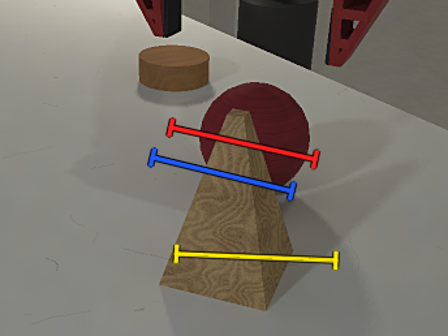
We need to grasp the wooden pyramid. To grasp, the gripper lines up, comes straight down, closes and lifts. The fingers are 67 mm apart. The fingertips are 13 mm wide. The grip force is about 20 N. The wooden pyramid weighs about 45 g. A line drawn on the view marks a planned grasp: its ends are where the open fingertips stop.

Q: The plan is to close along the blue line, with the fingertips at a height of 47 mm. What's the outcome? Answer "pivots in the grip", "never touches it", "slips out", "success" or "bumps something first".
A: success
